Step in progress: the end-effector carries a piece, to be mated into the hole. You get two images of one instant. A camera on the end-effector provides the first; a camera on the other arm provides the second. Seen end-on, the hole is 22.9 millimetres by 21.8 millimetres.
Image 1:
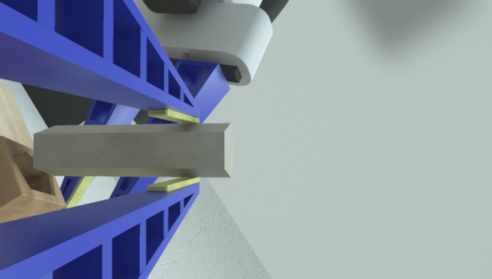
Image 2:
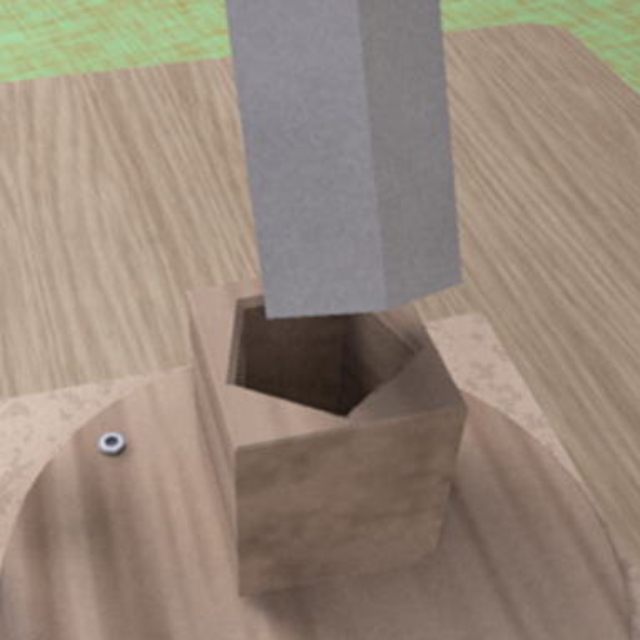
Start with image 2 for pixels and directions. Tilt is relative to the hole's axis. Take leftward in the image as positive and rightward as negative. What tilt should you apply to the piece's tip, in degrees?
11°
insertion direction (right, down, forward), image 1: [-0.85, 0.53, -0.05]
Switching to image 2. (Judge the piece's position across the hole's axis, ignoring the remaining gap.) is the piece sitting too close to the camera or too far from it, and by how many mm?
too close to the camera, 3 mm
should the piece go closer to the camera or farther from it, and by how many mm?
farther from the camera, 3 mm
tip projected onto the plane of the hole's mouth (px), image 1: (28, 163)
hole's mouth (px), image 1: (36, 172)
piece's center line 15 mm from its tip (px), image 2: (340, 164)
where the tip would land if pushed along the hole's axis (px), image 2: (349, 359)
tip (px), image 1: (49, 150)
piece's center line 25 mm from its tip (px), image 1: (103, 150)
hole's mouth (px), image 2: (316, 343)
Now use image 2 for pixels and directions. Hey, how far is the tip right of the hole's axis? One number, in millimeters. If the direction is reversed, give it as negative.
4
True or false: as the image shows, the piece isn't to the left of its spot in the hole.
True
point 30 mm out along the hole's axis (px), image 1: (96, 136)
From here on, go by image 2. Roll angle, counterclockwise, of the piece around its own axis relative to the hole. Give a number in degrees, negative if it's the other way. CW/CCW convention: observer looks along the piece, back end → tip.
0
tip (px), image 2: (355, 296)
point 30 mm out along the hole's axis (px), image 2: (329, 135)
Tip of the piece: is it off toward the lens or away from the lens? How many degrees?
Toward the lens, 32°
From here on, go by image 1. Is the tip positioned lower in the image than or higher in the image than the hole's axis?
higher
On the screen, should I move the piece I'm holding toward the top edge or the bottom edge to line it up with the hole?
bottom
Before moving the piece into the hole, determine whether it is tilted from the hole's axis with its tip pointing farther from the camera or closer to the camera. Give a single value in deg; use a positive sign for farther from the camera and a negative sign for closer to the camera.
21
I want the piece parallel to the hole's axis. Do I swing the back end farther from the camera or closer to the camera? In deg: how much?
21 degrees farther
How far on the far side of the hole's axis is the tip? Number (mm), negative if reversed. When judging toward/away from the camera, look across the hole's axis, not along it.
0
